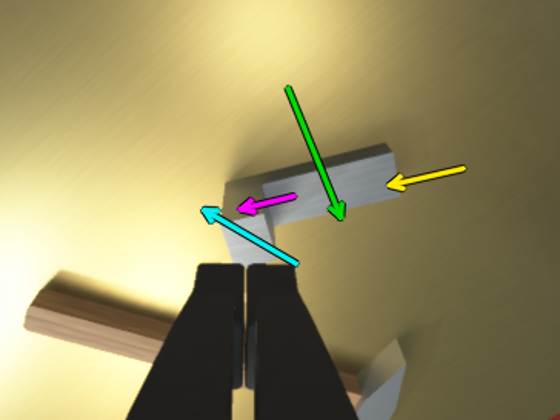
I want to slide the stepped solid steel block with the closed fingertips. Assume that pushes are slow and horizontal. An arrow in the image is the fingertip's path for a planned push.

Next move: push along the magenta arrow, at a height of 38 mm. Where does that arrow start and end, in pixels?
From (294, 196) to (240, 209)

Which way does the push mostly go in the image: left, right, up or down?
left

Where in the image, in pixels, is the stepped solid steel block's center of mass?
(291, 200)

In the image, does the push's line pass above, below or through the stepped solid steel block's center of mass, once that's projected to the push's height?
Above it

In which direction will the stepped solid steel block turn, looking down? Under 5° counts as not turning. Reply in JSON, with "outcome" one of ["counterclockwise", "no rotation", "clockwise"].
{"outcome": "counterclockwise"}
